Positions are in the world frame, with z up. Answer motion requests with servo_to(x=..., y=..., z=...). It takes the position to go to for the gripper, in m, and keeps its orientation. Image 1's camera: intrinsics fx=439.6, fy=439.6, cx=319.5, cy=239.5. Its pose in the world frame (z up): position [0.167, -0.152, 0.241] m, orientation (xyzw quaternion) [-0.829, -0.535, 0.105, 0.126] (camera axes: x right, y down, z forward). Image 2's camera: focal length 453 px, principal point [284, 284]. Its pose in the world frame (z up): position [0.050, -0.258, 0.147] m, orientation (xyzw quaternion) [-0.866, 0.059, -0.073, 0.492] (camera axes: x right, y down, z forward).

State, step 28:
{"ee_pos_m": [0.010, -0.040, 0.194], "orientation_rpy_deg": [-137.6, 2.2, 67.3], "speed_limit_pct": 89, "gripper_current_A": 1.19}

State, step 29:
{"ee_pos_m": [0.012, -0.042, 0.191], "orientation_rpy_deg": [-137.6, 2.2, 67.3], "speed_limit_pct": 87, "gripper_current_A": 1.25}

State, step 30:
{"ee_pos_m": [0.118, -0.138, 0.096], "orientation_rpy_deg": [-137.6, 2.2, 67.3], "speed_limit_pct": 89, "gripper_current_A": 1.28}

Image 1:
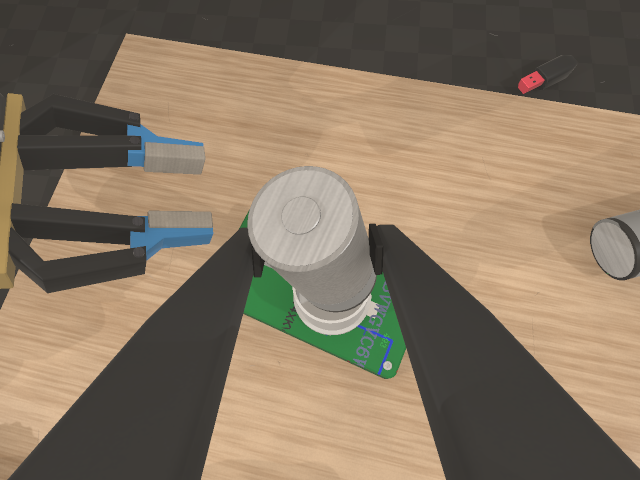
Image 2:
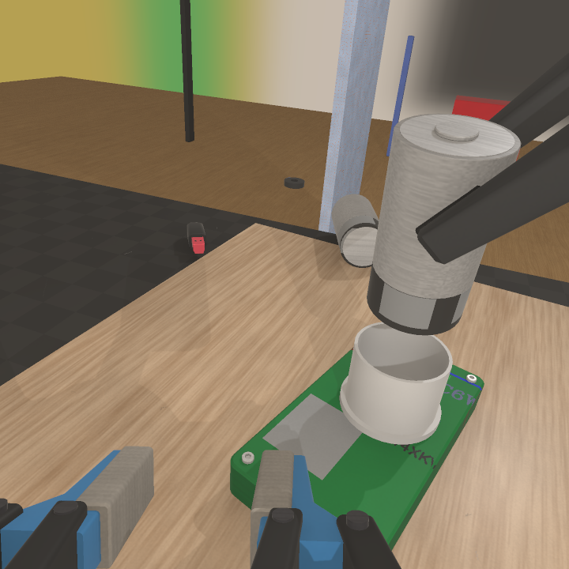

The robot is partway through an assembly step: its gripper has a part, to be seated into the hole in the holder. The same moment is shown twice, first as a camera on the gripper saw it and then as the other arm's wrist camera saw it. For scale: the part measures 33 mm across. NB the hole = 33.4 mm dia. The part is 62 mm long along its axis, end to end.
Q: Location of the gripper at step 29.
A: [0.012, -0.042, 0.191]
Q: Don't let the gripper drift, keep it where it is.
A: servo_to(x=0.118, y=-0.138, z=0.096)
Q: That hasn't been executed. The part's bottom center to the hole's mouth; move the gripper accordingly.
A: servo_to(x=0.117, y=-0.140, z=0.077)
